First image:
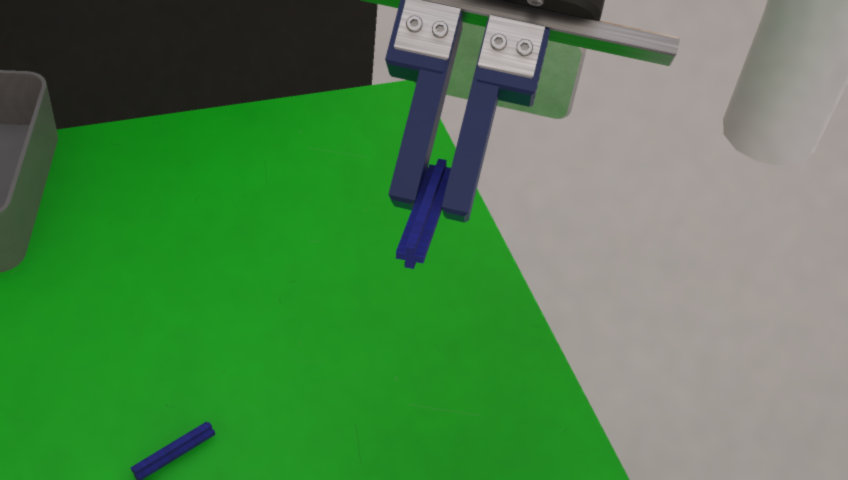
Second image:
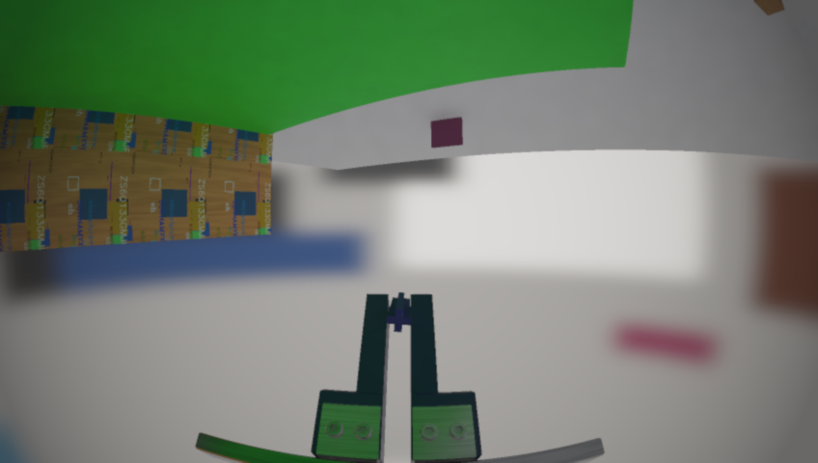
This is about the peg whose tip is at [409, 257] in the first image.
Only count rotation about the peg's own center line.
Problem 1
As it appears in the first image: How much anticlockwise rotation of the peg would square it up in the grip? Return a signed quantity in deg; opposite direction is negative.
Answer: -4

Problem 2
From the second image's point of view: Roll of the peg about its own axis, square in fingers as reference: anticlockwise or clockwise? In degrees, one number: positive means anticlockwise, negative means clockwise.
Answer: -4
